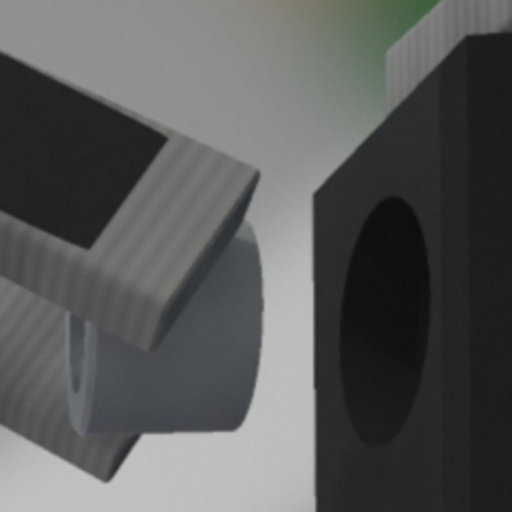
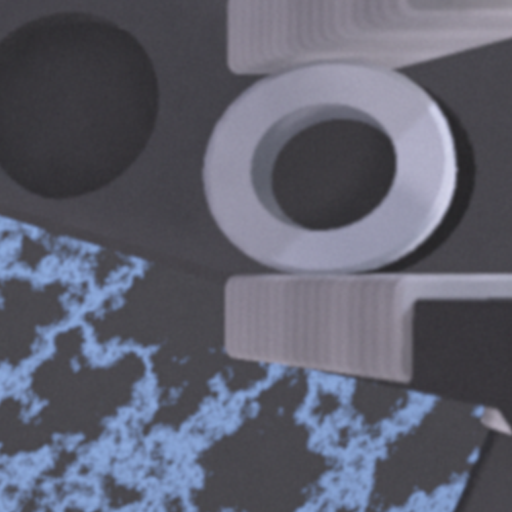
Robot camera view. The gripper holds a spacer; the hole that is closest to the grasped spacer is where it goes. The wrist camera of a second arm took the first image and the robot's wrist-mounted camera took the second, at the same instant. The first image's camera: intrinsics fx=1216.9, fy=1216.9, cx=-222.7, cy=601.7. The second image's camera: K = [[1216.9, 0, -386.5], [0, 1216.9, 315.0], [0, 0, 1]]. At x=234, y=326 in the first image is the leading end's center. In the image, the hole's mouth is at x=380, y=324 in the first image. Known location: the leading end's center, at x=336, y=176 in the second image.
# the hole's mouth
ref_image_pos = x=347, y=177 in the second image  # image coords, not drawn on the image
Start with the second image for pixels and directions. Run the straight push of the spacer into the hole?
Yes. It's lined up and straight, so guide it straight in.
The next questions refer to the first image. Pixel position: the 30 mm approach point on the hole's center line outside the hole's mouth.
x=139, y=333
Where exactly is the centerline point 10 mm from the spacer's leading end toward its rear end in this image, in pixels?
x=154, y=329
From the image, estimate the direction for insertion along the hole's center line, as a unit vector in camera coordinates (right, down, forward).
[0.99, -0.01, -0.12]
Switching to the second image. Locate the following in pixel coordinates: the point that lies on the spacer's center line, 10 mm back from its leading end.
x=329, y=172
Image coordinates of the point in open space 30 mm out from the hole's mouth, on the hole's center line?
x=328, y=163
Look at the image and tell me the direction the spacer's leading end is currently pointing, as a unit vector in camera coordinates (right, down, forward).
[0.57, -0.04, 0.82]
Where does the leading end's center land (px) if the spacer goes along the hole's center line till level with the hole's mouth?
x=346, y=183
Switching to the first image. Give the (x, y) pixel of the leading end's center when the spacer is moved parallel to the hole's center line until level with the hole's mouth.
x=383, y=321
